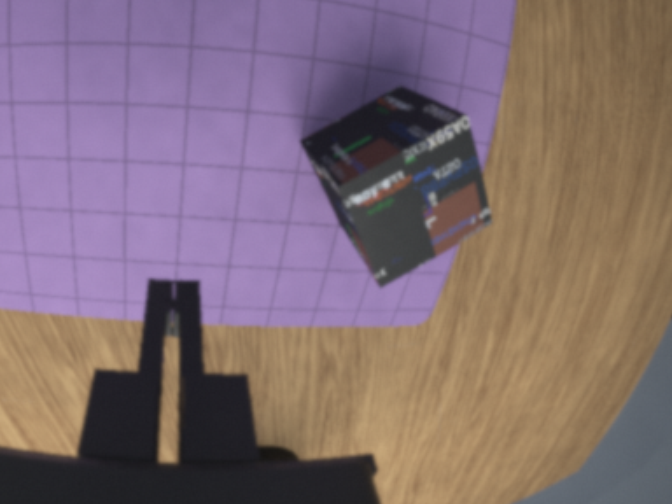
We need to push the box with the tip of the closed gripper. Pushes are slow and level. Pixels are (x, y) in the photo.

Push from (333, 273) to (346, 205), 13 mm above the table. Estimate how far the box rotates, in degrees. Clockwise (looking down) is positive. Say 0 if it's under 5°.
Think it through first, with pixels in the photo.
In the photo, it goes mostly up.
The center of mass is at (394, 178). Projected to the push's height, it's at (378, 164).
The push's line passes left of the center of mass.
Pushing up, left of the center of mass, turns it clockwise.
Answer: 16
